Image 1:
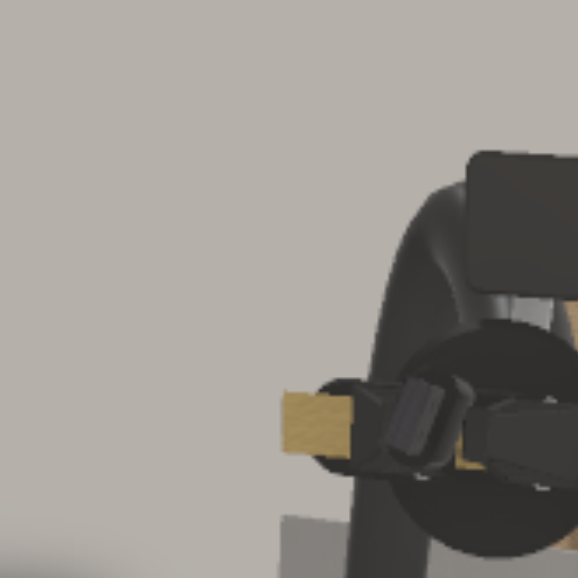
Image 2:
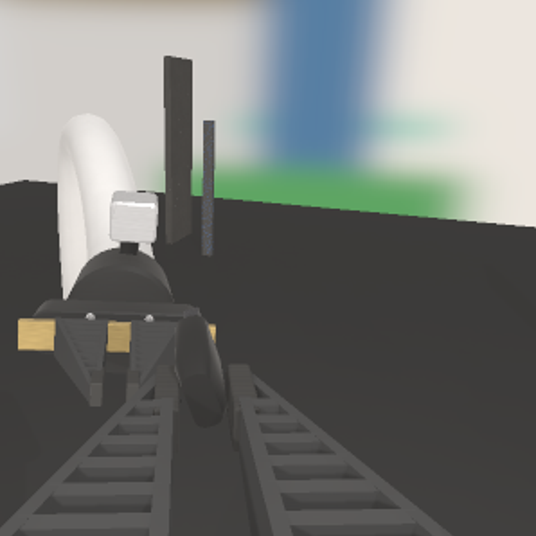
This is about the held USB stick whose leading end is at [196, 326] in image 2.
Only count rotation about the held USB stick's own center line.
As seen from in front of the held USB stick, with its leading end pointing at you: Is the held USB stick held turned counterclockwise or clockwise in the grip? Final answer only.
Clockwise
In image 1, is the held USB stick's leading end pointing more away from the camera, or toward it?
Toward
